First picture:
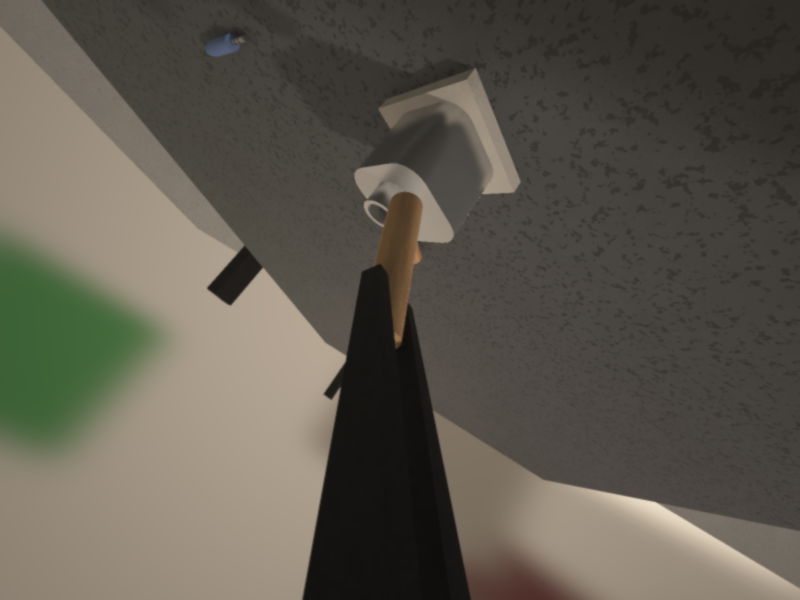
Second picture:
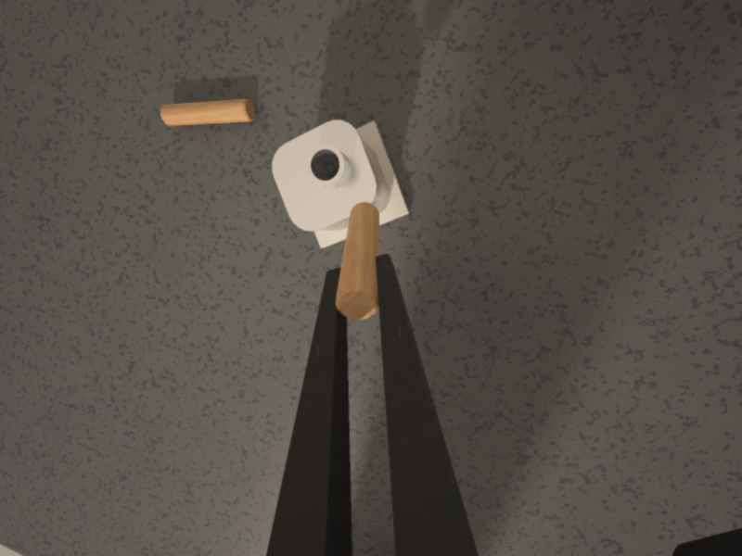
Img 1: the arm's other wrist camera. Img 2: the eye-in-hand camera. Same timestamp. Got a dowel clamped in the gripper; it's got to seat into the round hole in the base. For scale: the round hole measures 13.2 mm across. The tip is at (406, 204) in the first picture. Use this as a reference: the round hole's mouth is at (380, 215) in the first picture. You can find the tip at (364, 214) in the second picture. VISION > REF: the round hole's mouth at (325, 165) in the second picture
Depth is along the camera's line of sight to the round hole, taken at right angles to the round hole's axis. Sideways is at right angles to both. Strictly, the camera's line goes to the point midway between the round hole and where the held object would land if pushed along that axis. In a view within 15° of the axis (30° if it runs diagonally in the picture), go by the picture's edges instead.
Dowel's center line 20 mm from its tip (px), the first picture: (398, 241)
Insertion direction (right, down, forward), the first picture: [0.53, -0.79, 0.31]
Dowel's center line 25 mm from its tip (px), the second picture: (362, 244)
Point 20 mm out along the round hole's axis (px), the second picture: (306, 155)
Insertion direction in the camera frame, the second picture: [0.21, -0.14, 0.97]
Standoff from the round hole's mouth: 4.1 mm
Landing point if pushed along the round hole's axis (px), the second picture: (367, 215)
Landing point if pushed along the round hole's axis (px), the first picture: (412, 196)

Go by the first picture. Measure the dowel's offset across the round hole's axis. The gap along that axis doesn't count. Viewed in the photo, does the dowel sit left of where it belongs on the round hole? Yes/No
No

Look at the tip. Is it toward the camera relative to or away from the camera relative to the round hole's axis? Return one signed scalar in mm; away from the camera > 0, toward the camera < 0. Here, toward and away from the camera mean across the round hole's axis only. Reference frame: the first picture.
-28.0

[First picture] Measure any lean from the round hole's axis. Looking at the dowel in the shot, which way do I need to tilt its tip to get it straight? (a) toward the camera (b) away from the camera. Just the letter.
a

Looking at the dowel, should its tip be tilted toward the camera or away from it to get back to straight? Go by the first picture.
toward

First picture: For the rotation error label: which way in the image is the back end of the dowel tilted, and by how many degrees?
Right, 15°

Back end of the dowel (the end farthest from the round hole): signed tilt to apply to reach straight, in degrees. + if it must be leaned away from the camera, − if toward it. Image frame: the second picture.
20°

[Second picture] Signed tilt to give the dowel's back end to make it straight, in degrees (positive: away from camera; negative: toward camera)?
+20°

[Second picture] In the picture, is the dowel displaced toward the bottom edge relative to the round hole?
Yes
